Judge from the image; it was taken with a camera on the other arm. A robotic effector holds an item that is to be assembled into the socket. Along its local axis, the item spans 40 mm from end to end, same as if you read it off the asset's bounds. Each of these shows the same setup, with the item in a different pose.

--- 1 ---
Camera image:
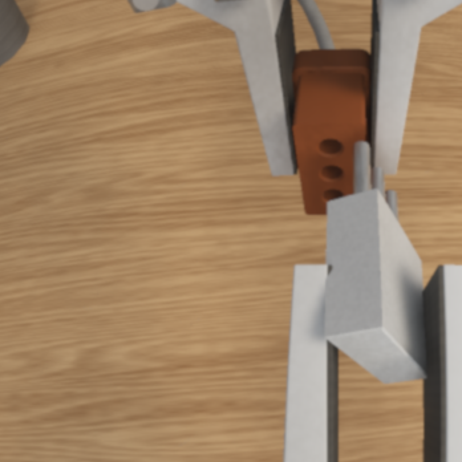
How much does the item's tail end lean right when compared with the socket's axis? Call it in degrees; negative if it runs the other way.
0
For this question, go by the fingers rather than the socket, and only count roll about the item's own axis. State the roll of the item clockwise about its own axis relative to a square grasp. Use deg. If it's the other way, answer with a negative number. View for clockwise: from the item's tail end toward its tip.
-23
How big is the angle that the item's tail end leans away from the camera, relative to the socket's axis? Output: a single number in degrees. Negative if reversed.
-1
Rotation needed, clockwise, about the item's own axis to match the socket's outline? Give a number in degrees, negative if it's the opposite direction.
+23
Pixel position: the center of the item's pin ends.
(376, 172)
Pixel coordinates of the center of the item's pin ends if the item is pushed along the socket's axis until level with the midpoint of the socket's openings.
(375, 161)
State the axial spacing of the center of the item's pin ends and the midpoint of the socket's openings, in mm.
3 mm

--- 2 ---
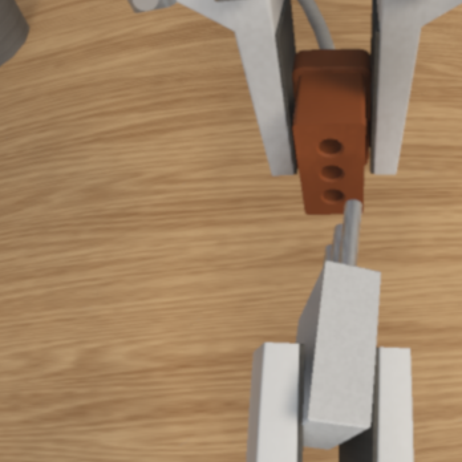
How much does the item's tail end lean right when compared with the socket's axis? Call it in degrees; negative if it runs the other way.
-4
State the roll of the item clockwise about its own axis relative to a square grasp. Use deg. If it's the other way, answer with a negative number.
0
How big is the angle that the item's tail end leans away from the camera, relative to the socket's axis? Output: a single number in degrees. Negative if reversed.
0
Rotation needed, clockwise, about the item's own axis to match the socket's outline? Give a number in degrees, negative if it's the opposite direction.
-16
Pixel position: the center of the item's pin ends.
(342, 228)
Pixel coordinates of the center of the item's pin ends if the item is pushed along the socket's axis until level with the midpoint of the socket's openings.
(343, 170)
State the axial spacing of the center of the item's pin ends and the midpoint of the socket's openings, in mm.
15 mm

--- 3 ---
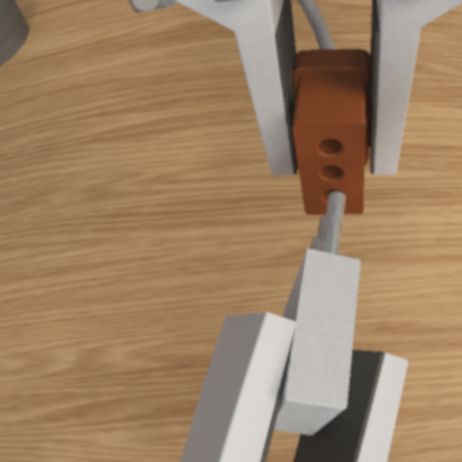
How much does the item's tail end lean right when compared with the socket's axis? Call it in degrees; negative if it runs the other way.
-5
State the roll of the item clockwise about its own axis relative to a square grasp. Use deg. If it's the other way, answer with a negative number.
-19
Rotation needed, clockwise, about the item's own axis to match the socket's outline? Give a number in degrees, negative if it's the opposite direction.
-16
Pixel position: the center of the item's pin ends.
(327, 220)
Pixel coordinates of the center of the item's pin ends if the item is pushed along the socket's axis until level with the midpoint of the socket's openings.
(329, 174)
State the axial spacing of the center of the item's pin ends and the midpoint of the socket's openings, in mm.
12 mm

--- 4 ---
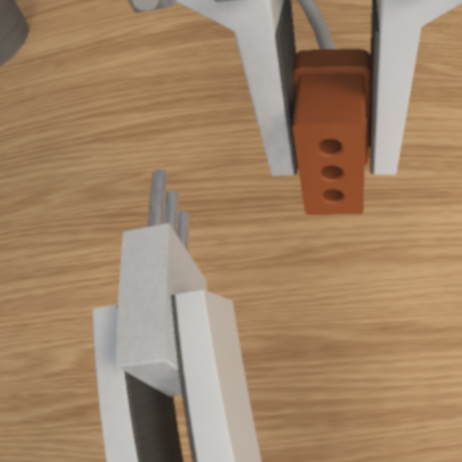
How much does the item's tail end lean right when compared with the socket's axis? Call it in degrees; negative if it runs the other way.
+8
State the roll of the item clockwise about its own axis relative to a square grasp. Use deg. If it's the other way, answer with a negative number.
+2
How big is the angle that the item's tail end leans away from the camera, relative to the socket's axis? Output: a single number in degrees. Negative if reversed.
+2
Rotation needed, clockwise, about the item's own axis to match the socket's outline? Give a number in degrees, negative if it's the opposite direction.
0
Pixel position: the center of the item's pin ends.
(172, 195)
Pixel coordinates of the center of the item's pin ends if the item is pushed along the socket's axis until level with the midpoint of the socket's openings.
(176, 176)
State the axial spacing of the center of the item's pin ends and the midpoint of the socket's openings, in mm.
5 mm

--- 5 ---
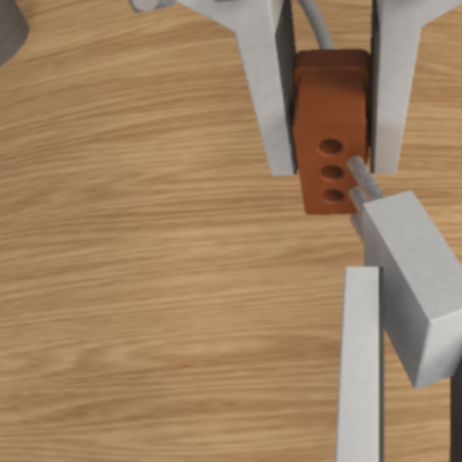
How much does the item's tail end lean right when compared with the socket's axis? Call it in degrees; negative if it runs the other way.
+22
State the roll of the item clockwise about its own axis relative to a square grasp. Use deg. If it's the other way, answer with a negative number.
-1
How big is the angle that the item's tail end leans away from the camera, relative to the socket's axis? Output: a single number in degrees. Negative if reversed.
-8
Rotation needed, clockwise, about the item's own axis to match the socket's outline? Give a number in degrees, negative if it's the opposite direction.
0
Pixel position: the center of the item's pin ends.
(355, 191)
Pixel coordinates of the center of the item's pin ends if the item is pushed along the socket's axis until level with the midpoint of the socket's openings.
(355, 174)
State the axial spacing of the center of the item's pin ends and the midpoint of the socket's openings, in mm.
5 mm

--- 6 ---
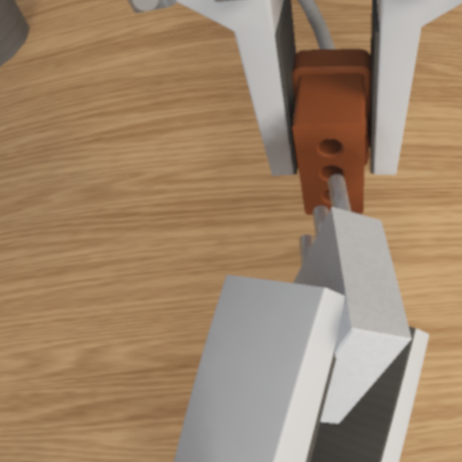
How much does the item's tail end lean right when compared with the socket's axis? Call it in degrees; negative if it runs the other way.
+7
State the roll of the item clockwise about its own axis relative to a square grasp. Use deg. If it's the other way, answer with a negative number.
-27
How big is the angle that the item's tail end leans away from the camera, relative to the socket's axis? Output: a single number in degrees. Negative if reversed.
-15
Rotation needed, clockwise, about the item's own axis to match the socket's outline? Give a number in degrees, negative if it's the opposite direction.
-26
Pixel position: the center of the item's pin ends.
(320, 211)
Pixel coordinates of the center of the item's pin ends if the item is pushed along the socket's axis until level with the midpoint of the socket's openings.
(322, 174)
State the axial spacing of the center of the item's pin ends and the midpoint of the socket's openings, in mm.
10 mm

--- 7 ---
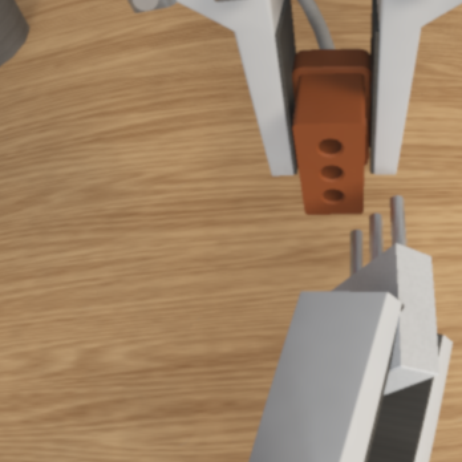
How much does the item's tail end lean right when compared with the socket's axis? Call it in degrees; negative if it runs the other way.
0
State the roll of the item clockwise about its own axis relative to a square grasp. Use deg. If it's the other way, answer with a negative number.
-23
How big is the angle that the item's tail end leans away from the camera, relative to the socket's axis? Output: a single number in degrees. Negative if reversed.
0
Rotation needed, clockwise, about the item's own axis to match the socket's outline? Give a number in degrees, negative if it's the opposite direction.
-33
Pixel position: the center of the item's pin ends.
(375, 217)
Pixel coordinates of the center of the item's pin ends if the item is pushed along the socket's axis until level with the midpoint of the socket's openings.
(375, 208)
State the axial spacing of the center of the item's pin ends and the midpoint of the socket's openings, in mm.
3 mm

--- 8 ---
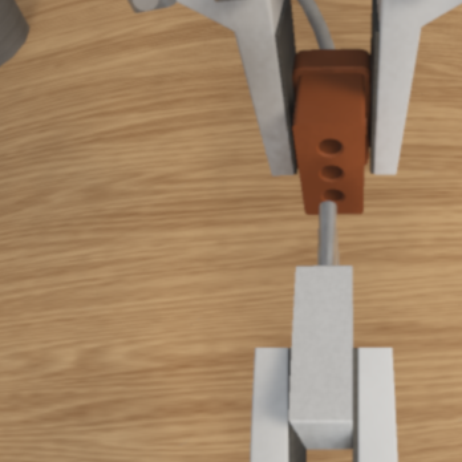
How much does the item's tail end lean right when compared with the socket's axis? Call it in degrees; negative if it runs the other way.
0
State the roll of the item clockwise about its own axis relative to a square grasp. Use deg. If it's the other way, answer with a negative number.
0
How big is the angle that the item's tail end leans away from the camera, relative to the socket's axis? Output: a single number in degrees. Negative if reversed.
0
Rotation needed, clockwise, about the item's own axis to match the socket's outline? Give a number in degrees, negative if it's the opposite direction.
0
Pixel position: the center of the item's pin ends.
(329, 230)
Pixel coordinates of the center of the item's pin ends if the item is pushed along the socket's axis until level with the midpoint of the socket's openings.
(331, 173)
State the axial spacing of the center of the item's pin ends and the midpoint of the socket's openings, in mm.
15 mm
